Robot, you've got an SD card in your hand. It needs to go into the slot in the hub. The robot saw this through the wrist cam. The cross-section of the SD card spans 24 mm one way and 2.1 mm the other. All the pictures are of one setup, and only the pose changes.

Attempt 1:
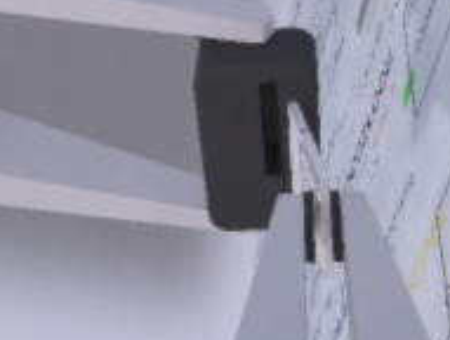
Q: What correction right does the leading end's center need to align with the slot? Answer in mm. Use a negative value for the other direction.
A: -5
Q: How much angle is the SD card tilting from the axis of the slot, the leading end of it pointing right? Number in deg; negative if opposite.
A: -11
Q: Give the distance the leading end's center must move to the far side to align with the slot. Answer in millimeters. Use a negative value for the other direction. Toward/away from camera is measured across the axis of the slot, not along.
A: -4
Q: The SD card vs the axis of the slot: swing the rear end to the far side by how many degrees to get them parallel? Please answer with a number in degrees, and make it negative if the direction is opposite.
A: 7
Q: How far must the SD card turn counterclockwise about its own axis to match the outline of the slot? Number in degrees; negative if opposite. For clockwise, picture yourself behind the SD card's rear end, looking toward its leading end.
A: 0

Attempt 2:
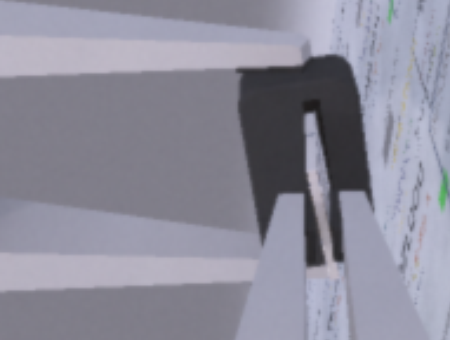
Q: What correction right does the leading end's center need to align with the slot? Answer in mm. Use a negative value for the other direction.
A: 0
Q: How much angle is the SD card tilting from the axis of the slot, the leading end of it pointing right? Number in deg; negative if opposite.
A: 2
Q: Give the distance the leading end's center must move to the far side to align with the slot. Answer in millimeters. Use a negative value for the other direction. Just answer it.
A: -2
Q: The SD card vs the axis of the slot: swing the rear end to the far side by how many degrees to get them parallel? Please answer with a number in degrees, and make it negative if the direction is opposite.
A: 3
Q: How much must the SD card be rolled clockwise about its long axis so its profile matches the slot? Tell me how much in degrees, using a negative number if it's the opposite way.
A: 3

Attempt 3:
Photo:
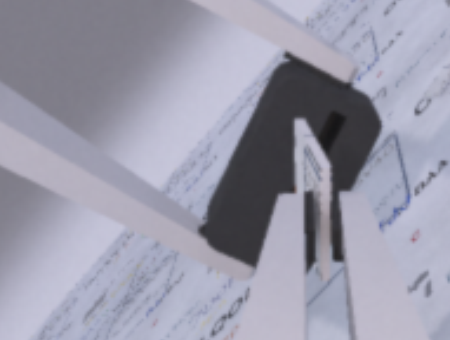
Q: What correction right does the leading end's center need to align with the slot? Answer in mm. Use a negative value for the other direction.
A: 4
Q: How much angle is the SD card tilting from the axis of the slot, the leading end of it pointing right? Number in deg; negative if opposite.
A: -6
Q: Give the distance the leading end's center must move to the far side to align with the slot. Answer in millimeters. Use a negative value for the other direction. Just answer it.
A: 1
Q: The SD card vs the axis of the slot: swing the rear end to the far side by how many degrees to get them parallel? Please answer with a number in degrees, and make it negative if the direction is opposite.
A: -3
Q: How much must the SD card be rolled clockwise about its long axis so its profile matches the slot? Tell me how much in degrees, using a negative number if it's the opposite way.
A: 26

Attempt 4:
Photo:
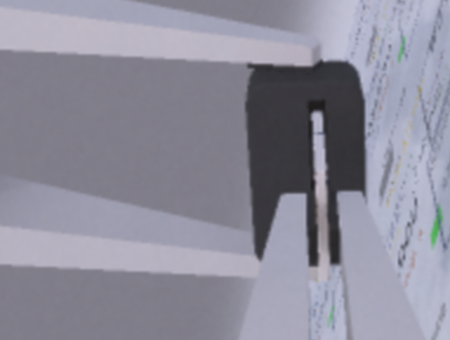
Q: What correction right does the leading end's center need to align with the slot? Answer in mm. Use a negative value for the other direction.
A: 0
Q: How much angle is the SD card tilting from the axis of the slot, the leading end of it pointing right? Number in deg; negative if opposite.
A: 0
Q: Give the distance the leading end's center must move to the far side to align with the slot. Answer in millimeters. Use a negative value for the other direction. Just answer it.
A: 0
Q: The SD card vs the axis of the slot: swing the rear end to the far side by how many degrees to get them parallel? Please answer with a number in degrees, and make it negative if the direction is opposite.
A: 0
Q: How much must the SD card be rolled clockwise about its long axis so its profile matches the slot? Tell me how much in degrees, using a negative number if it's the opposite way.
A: 0

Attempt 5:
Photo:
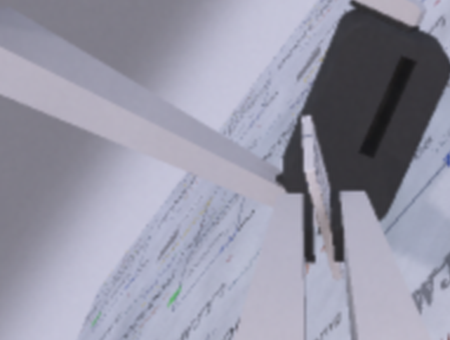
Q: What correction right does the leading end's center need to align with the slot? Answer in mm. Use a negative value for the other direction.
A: 18
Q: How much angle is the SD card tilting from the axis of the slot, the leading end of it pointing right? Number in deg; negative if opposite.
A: 0
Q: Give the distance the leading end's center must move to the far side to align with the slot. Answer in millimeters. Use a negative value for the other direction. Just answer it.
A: -6
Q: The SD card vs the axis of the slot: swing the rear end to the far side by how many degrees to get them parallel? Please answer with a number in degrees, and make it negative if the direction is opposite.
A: 0
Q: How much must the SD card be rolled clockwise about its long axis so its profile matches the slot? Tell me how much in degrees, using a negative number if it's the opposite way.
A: 35
